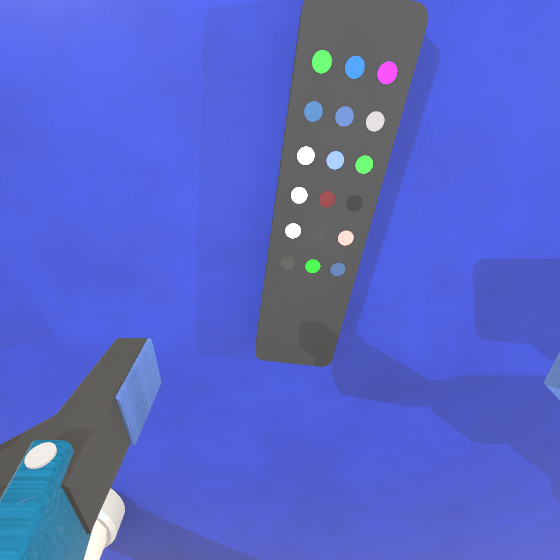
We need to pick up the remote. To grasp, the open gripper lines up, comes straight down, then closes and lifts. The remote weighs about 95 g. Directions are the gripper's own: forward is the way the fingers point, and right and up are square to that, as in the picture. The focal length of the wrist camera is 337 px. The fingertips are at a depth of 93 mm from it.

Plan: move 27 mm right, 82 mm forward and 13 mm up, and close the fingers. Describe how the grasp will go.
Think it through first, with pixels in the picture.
Open fingertips: [266, 219] and [497, 219]
Their height above the table: 6 mm
Way in: clear.
The fingers overlap it by 11 mm from their tips.
Width at the pads: 42 mm
Once gripped, the pads press on it head-on.
Weight: about 95 g
Center of mass: [319, 219], 1 mm horizontally from the middle of where it's gripped
The pads can hold that.
Answer: It's held firmly, and lifts cleanly.

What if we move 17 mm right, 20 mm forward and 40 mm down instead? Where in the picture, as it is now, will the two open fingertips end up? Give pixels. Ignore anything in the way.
[236, 403] and [521, 403]

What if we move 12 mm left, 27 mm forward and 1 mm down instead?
[146, 310] and [461, 310]
